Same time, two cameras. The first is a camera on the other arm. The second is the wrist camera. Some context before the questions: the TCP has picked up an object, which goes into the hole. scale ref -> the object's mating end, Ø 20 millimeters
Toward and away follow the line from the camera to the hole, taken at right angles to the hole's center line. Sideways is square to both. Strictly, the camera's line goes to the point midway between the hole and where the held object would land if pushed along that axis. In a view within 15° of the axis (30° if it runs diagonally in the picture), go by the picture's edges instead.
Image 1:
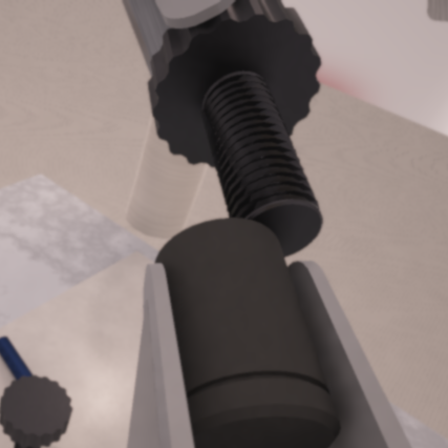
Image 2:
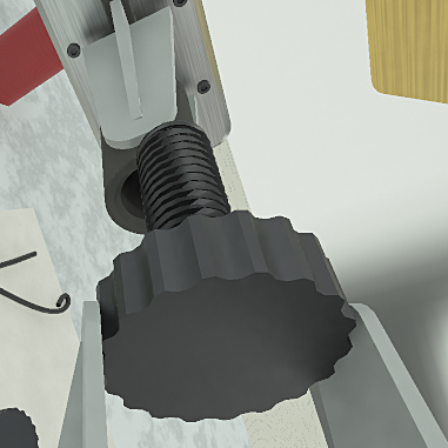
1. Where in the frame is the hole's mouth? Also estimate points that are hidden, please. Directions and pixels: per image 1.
[215, 262]
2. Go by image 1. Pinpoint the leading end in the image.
[279, 234]
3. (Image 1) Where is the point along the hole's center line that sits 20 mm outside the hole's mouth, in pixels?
[203, 207]
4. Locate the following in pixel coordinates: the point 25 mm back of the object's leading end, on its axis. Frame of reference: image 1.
[255, 164]
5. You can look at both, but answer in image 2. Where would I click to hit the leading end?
[172, 152]
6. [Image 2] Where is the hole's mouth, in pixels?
[156, 196]
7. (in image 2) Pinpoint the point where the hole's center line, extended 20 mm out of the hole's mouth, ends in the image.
[162, 242]
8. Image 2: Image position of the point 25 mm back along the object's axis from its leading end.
[185, 211]
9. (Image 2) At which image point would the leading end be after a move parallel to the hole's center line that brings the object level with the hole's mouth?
[171, 149]
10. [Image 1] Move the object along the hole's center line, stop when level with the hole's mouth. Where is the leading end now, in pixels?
[280, 237]
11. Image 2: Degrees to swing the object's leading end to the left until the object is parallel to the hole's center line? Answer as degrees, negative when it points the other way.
-1.2
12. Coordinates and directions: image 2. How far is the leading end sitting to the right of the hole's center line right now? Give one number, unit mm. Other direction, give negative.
6.3
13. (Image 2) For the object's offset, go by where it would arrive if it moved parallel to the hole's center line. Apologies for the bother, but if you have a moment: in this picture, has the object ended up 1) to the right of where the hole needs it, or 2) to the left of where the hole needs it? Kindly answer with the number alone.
1
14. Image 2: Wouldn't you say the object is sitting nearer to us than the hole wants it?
Yes
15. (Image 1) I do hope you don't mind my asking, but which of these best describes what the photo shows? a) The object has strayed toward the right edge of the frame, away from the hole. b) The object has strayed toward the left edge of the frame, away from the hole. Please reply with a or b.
a
